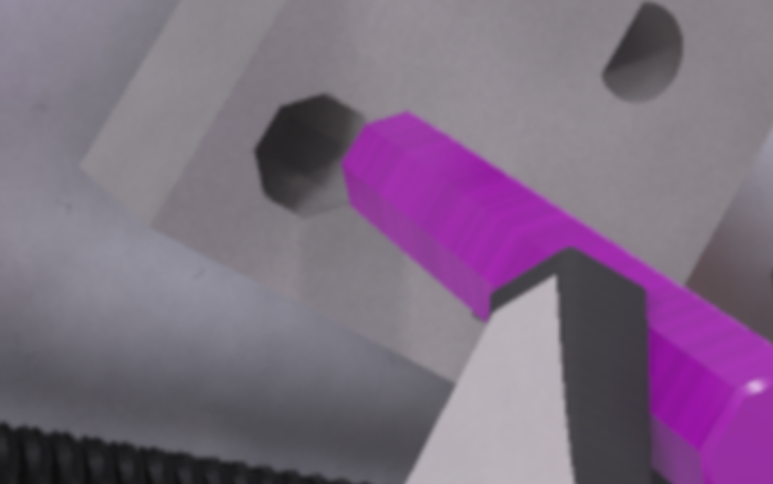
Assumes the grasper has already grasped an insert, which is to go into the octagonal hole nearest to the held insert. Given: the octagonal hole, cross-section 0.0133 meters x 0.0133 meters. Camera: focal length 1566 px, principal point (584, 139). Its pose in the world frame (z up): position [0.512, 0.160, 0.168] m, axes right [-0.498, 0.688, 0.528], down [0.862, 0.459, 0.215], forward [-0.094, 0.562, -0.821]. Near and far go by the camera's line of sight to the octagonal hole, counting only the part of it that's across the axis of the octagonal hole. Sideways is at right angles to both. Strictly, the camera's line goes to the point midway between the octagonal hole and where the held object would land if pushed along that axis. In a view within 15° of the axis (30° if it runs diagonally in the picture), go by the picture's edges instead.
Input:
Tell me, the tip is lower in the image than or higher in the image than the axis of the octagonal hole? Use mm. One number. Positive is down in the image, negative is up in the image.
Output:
-3.1
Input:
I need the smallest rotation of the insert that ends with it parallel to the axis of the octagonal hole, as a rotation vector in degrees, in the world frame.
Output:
[-2, -4, 0]
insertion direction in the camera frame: [-0.53, -0.22, 0.82]
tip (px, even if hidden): (395, 167)
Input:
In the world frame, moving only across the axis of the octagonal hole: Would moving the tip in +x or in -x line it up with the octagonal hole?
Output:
+x
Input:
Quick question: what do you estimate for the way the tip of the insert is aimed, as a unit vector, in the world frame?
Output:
[-0.07, 0.04, -1.00]
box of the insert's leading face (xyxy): [345, 116, 443, 217]
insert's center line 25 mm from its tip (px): (494, 241)
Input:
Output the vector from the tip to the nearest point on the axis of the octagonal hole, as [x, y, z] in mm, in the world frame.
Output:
[3.2, -2.7, 0.0]
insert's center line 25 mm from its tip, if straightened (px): (512, 229)
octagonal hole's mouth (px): (315, 155)
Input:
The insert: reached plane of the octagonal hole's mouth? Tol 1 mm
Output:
no
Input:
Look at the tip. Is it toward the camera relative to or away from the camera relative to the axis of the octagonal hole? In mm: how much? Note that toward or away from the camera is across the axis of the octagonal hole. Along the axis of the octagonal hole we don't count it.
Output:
2.8 mm away
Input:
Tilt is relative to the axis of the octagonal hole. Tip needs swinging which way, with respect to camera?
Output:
Toward the camera.
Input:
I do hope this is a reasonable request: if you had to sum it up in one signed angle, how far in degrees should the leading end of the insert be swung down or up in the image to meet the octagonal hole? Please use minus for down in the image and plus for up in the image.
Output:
-3.9°
